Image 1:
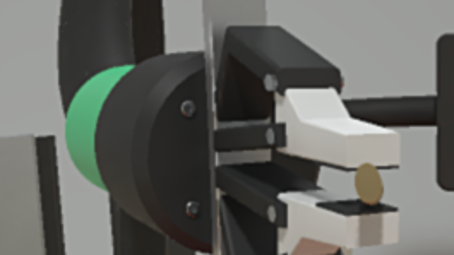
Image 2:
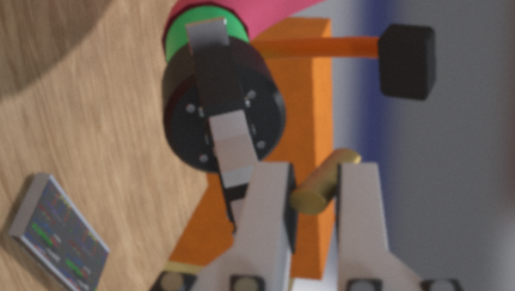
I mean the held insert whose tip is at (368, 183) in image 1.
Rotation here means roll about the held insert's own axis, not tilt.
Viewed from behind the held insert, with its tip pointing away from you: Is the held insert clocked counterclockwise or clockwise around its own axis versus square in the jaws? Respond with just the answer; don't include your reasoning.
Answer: clockwise
